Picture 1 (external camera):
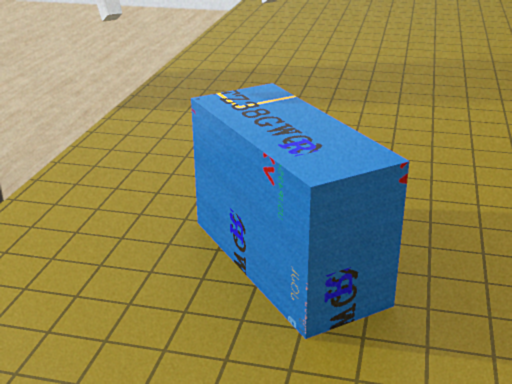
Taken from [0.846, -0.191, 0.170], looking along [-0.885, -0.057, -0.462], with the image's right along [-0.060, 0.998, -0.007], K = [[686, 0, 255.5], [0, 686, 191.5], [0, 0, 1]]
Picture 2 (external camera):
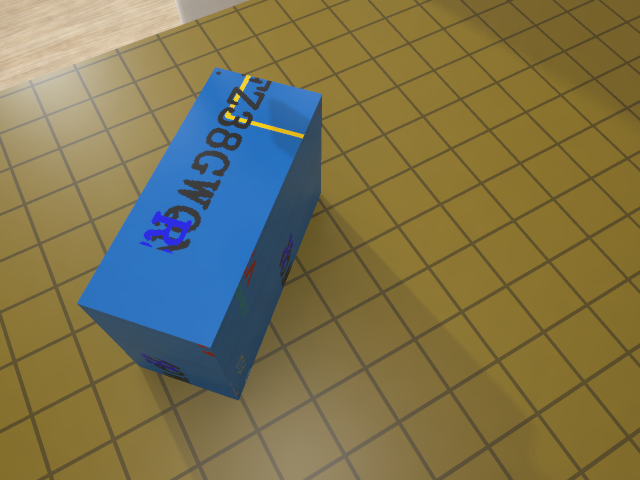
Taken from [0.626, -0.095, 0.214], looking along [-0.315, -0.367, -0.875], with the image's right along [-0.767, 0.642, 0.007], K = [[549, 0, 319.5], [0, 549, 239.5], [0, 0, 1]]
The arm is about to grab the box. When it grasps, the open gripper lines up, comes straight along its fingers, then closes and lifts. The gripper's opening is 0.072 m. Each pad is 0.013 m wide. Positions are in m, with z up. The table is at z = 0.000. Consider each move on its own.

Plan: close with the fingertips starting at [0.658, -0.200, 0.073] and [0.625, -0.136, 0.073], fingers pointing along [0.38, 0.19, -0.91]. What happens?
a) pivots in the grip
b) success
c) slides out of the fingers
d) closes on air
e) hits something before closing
d

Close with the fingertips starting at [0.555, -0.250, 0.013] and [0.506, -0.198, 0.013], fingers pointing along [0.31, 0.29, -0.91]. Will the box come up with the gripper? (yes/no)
no

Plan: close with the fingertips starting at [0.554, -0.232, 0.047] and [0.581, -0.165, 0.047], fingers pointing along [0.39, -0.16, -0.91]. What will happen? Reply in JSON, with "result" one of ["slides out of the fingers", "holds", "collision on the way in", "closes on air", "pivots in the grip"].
{"result": "collision on the way in"}

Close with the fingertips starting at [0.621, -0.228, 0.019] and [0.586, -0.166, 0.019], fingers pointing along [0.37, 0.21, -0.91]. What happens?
It's held firmly, and lifts cleanly.
